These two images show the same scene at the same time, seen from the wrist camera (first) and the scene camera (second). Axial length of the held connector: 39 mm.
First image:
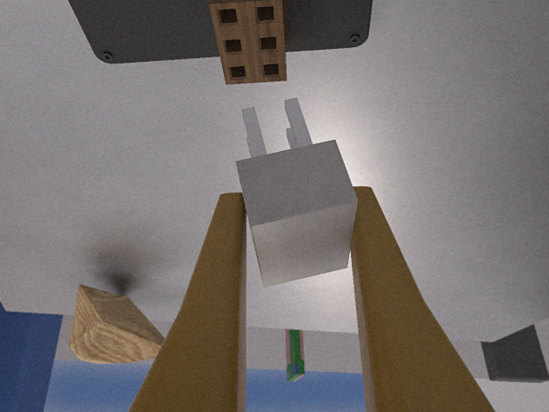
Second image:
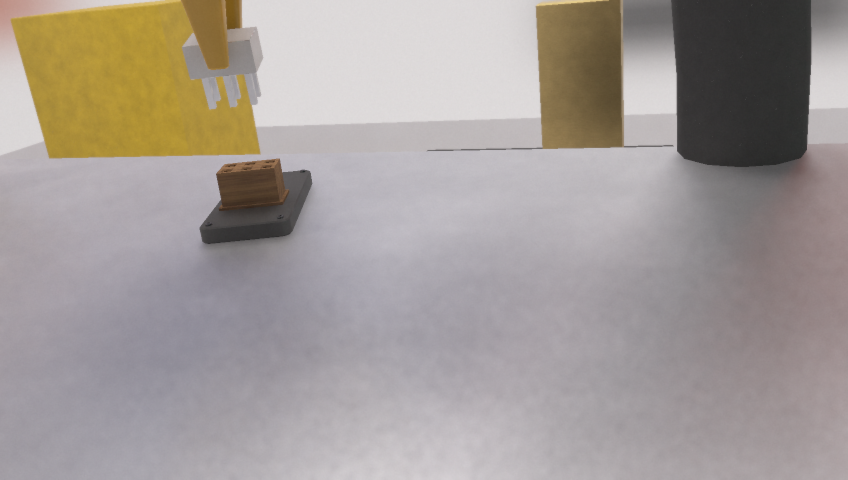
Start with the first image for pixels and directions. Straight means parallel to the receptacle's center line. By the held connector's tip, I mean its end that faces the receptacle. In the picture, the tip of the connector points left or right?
left
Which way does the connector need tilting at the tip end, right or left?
Right
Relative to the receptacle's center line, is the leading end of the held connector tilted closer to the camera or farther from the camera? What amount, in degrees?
Farther, 1 deg
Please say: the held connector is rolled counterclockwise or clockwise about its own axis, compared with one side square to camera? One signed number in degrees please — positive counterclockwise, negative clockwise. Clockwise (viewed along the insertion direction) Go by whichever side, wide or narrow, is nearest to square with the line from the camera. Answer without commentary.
-6
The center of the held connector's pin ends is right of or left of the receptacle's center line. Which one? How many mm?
Right, 6.5 mm
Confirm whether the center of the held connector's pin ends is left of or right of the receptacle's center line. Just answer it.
Right
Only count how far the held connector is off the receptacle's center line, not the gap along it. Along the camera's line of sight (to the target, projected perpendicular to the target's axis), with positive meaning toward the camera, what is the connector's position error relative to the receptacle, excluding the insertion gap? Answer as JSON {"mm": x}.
{"mm": 1.7}
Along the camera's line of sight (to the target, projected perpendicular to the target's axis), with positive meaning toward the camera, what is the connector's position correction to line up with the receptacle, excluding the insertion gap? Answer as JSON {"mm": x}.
{"mm": -1.7}
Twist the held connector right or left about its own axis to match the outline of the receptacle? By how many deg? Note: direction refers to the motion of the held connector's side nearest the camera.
Left, 1 deg
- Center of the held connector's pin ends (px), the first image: (272, 135)
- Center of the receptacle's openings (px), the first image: (251, 45)
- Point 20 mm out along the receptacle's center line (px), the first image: (250, 89)
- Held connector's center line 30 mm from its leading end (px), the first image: (297, 221)
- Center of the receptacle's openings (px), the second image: (248, 165)
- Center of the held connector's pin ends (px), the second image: (235, 101)
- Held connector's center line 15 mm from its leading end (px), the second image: (229, 77)
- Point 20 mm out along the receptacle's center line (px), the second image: (242, 133)
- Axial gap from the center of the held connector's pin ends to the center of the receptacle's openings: 40.1 mm
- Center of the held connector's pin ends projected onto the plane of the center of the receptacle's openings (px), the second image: (248, 168)
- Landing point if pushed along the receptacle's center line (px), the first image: (270, 42)
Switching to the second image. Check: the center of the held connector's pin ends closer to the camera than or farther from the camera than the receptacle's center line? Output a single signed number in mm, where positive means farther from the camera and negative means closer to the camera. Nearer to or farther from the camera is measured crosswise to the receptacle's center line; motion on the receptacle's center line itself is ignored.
-6.7
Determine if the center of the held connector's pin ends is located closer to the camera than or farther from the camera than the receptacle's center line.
Closer
